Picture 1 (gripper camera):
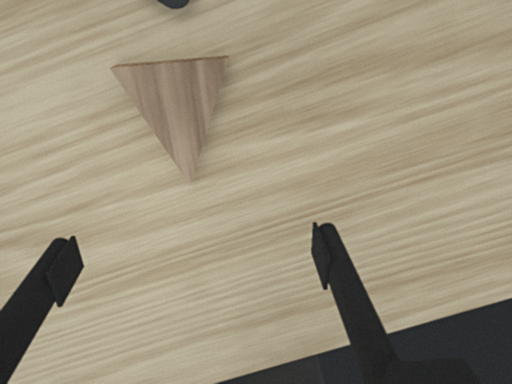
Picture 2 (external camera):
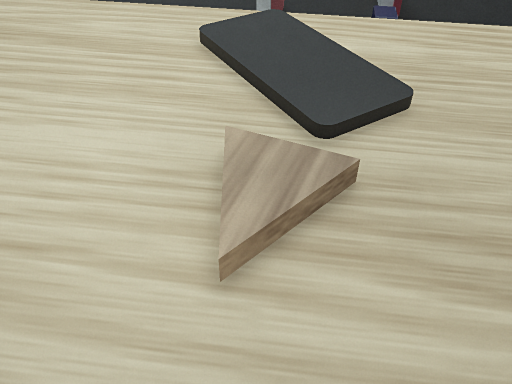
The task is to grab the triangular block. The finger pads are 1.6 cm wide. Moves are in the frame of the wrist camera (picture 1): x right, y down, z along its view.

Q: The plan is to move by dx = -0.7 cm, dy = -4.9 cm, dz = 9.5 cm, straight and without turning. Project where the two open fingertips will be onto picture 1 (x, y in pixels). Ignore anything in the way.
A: [137, 156] and [280, 149]

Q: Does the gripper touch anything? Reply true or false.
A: false

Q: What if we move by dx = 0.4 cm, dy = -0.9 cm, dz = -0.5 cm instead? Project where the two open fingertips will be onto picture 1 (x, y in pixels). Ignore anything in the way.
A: [84, 230] and [323, 217]

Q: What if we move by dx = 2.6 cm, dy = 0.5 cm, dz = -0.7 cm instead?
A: [136, 265] and [376, 250]
